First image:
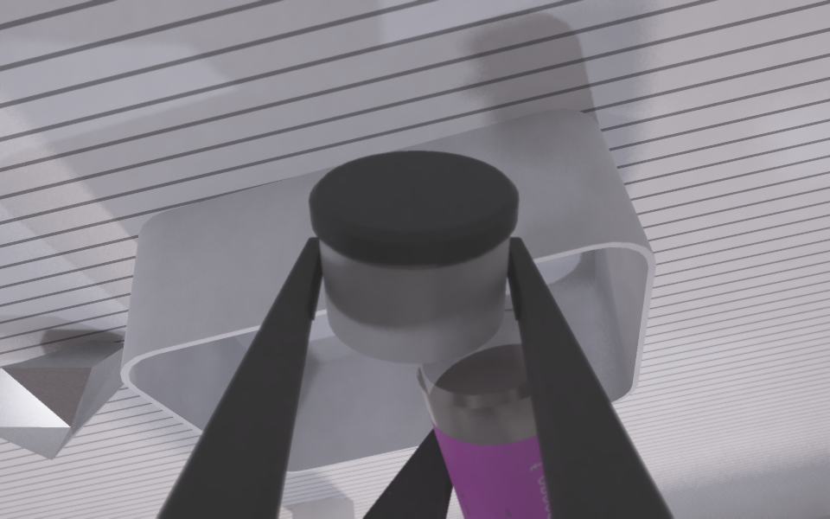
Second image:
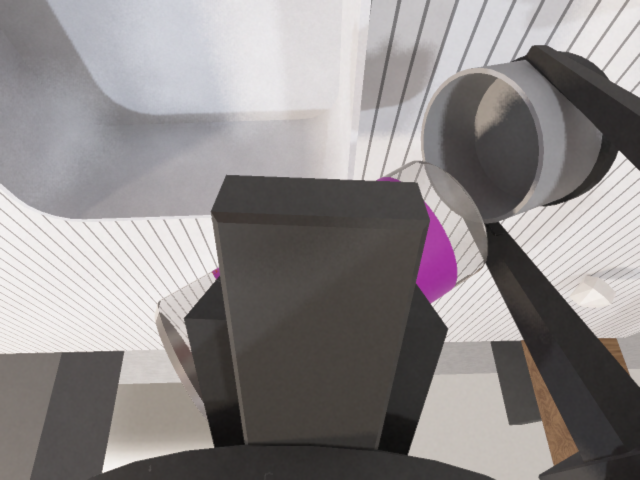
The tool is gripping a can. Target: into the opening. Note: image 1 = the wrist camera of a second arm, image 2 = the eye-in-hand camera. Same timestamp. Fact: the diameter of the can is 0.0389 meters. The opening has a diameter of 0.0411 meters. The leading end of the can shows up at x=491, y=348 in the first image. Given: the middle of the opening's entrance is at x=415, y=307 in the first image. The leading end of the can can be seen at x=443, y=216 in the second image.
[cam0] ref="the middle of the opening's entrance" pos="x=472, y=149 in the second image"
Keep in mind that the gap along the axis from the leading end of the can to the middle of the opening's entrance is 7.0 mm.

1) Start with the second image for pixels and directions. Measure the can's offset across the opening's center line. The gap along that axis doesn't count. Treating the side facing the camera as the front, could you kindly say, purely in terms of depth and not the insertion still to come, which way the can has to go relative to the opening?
Toward the front
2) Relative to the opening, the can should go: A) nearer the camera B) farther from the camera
A
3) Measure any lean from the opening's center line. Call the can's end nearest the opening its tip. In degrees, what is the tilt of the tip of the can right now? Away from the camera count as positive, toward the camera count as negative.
-10°
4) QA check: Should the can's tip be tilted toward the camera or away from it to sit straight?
The tip should be tilted 10° away from the camera.
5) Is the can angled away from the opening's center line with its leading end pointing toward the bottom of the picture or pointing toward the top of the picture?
up
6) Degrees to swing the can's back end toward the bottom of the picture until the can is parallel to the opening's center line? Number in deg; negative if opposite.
-12
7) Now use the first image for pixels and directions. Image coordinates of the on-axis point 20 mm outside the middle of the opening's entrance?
x=416, y=369
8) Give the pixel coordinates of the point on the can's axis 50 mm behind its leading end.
x=531, y=496
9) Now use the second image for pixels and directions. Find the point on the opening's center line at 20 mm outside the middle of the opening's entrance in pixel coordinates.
x=419, y=163
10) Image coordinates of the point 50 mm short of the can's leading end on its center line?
x=303, y=300
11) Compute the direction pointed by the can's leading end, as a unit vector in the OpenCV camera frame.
[0.84, -0.48, 0.24]
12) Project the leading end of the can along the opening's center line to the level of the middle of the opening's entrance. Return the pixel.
x=460, y=210
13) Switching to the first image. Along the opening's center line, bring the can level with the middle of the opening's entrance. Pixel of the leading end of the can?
x=493, y=324
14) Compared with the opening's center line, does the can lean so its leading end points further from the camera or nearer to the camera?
further
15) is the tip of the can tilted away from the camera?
yes
